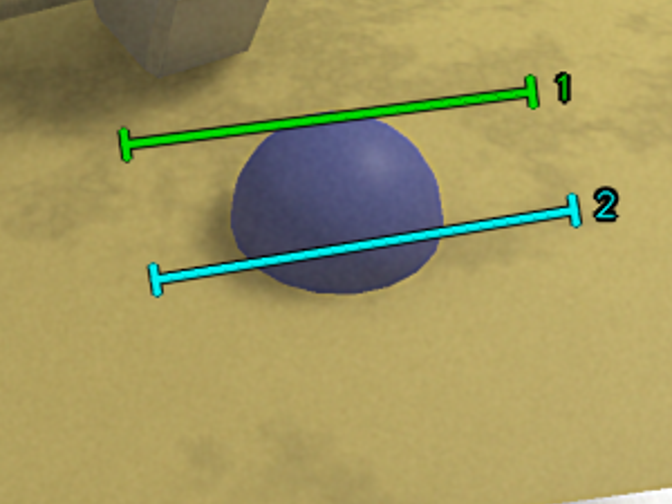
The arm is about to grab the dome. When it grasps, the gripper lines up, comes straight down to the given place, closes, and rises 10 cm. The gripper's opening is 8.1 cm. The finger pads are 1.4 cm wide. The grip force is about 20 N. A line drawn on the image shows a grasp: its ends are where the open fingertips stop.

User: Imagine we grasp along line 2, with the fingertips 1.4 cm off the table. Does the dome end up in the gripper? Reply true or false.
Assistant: false
